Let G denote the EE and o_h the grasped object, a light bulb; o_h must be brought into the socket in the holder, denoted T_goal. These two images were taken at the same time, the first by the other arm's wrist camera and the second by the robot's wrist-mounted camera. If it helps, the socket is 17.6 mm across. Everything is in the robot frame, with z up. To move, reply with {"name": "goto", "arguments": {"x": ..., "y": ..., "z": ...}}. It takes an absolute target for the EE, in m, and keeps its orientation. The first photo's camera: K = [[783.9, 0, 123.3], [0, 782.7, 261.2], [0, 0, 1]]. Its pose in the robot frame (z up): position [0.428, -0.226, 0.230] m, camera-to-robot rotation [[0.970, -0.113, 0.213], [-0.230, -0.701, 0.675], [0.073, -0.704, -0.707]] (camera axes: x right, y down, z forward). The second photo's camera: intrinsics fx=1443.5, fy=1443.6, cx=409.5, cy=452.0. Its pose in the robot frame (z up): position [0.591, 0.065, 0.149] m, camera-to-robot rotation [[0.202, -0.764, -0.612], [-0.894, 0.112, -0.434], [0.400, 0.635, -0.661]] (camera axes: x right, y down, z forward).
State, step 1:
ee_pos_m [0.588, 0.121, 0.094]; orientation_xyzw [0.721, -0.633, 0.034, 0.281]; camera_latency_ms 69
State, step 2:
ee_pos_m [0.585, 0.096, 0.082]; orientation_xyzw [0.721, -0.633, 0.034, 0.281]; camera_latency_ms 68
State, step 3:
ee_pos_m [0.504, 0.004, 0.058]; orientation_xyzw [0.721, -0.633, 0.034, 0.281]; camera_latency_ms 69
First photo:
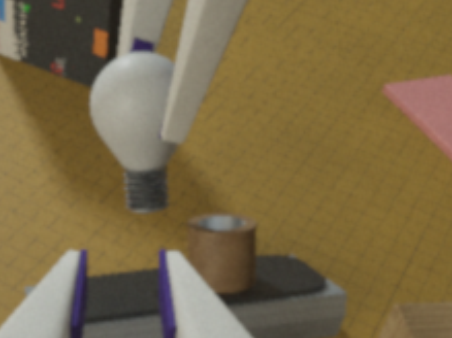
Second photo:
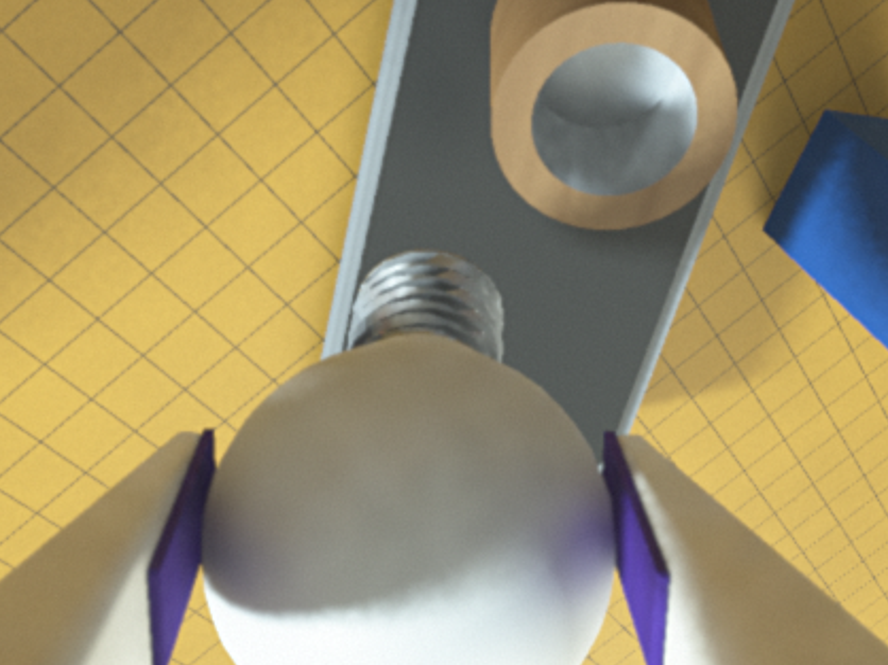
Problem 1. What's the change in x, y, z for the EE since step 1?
[-0.084, -0.117, -0.036]
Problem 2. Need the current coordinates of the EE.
[0.504, 0.004, 0.058]
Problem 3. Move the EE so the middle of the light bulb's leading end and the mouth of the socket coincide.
{"name": "goto", "arguments": {"x": 0.528, "y": -0.011, "z": 0.060}}
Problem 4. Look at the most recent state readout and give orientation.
[0.721, -0.633, 0.034, 0.281]
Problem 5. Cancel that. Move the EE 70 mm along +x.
{"name": "goto", "arguments": {"x": 0.574, "y": 0.004, "z": 0.058}}
